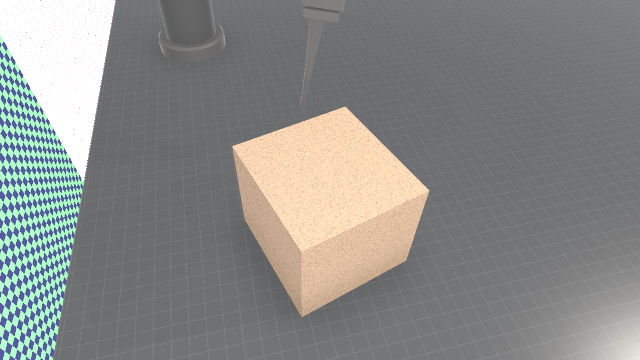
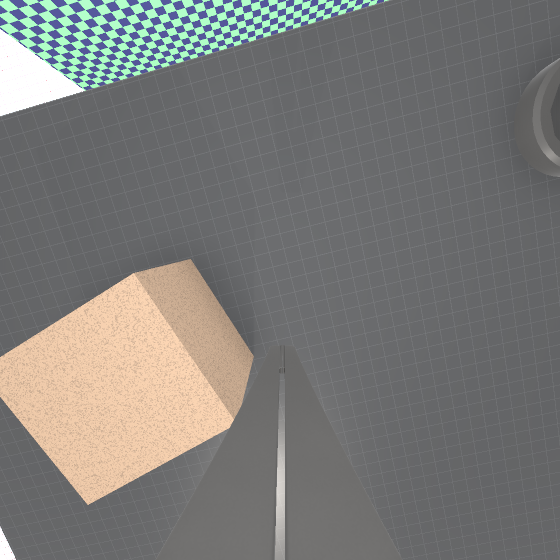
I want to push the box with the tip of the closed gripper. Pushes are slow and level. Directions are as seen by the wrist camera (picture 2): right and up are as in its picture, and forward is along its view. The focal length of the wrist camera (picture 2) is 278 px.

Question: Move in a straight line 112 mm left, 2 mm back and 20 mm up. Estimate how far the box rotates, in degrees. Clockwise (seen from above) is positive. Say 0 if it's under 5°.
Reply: -36

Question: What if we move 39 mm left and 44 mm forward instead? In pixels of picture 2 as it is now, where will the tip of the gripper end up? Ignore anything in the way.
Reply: [233, 334]

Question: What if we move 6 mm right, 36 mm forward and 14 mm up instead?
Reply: [290, 318]

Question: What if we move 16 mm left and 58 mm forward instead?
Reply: [263, 331]

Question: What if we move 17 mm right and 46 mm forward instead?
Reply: [302, 333]

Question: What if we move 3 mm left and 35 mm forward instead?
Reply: [278, 336]

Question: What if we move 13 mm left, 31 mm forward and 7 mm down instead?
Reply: [265, 347]

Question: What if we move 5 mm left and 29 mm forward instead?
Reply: [275, 338]
